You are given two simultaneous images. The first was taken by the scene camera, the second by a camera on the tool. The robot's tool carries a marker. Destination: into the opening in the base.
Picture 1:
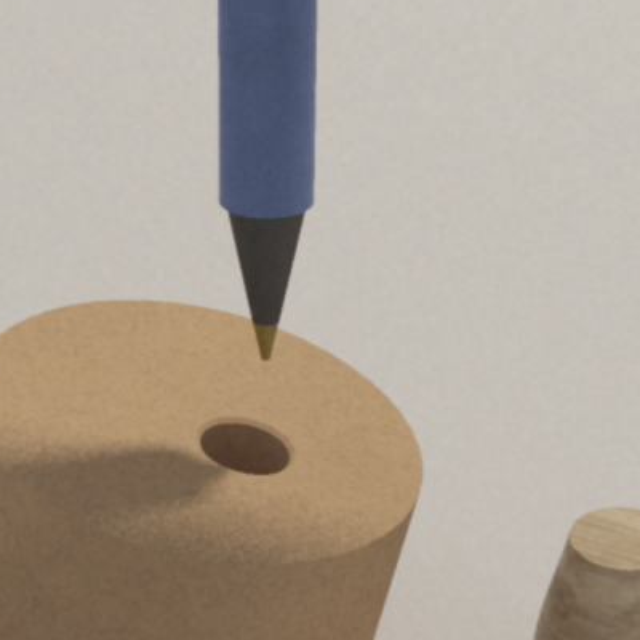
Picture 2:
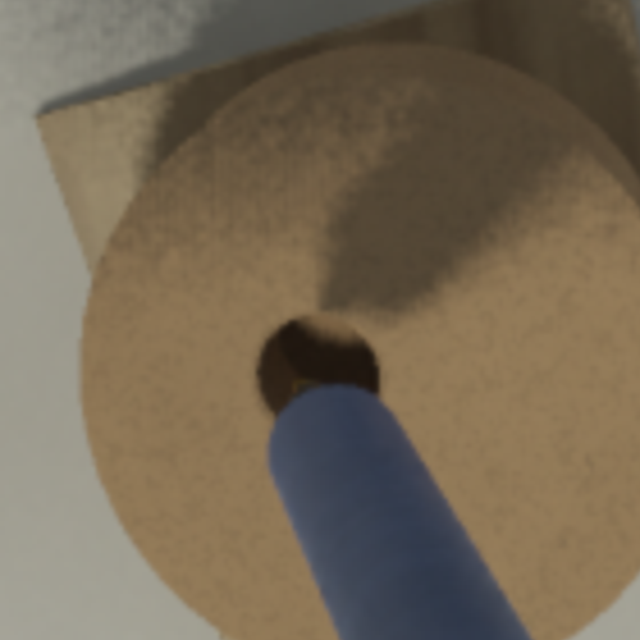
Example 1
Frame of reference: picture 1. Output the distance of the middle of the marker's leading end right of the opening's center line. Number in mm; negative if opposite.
-0.4
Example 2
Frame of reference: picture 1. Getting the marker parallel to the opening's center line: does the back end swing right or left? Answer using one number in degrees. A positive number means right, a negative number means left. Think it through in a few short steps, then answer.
Leading end at (265, 358)
30 mm back along its center line: (266, 149)
If it were straight, that would be at (315, 164)
The difference has a component of 51.2 px left
At about 7.71 px/mm, that's 51.2 / 7.71 = 6.6 mm
Its back end leans asin(6.6 / 30) = 13° that way, so its leading end points right
=> 13
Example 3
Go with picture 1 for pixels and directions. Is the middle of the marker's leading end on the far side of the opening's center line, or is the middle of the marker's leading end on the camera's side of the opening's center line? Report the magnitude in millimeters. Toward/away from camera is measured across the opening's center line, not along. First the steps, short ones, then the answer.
Picture 1: leading end at (265, 358), opening at (246, 445)
Picture 2: leading end at (301, 384), opening at (318, 378)
Let g be the gap along the axis, d the offset away from picture 1's camera, and s the offset to the right in picture 1
s ≈ -0.4 mm
In picture 1 it looks 12.1 mm out along the axis: 0.84 g + 0.54 d = 12.1
In picture 2 it looks 1.2 mm out along the axis: 0.24 g + 0.83 d + 0.5 s = 1.2
Solving: g = 16.4 mm, d = -3.0 mm
=> 3.0 mm to the camera's side
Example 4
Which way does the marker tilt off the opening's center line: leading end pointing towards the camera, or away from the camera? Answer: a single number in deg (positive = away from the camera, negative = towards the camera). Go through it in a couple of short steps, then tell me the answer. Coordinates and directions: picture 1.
If it were straight, the marker would be seen about 60° from end-on
It's seen about 65° from end-on
Its back end leans 65 - 60 = 5° away from the camera, so its leading end points towards the camera
=> -5
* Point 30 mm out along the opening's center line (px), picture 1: (293, 262)
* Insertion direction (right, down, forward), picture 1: [-0.20, 0.84, 0.51]
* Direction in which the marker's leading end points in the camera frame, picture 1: [0.01, 0.91, 0.42]
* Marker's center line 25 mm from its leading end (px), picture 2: (340, 460)
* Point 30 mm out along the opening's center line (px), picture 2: (289, 450)
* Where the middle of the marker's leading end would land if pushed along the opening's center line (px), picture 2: (316, 349)
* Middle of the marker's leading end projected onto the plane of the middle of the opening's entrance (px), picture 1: (240, 455)
